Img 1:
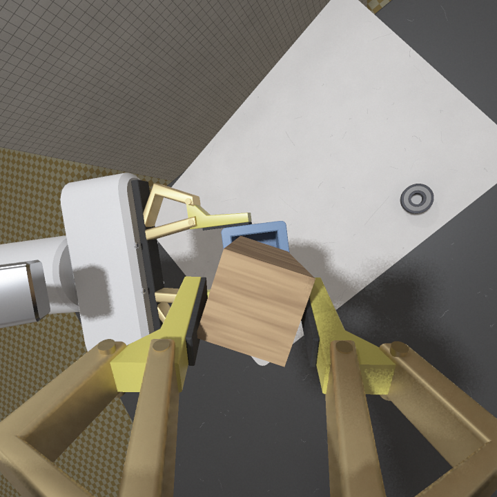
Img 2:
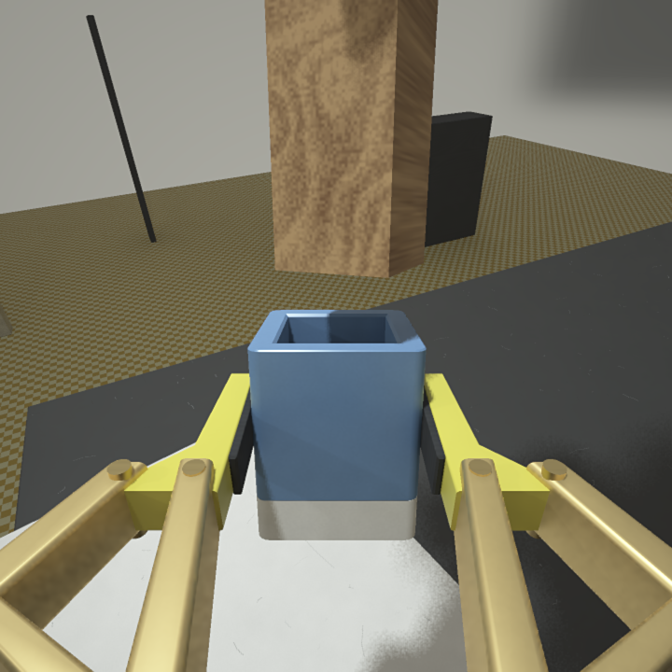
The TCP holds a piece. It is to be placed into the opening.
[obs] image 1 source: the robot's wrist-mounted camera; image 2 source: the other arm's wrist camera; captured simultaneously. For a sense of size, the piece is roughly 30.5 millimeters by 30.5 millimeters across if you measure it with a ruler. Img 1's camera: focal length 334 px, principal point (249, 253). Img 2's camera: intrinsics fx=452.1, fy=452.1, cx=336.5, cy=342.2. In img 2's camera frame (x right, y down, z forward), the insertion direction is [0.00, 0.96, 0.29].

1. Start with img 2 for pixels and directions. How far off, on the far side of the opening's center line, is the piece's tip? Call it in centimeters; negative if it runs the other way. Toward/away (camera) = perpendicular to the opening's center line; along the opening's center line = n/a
-0.08
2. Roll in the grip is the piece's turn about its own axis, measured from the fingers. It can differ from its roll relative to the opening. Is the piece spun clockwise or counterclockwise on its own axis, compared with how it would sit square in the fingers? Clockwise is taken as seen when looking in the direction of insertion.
Clockwise
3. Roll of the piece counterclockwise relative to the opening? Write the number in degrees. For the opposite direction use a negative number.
-25
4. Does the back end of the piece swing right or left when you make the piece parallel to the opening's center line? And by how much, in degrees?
0 degrees
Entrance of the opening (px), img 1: (257, 256)
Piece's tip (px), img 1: (256, 266)
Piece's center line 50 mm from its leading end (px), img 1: (255, 281)
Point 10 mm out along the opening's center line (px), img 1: (257, 258)
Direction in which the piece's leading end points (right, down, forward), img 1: [0.03, -0.09, 1.00]
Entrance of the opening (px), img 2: (336, 326)
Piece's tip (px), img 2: (353, 266)
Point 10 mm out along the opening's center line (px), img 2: (336, 291)
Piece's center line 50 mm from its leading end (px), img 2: (355, 55)
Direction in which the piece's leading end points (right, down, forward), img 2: [0.00, 0.96, 0.29]
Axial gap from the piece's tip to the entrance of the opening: 1.72 cm
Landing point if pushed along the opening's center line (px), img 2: (352, 327)
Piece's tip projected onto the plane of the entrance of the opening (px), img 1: (256, 263)
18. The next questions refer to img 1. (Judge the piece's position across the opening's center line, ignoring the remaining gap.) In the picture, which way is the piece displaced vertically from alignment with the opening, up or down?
Down
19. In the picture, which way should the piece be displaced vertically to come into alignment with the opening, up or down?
Up
